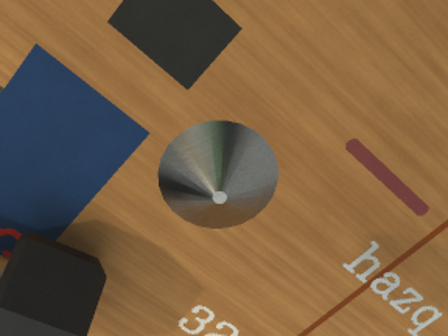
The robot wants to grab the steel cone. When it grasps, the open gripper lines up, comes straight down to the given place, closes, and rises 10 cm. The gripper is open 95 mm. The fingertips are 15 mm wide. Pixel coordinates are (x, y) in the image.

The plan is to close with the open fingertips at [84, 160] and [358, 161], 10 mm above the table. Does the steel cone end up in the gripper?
No.
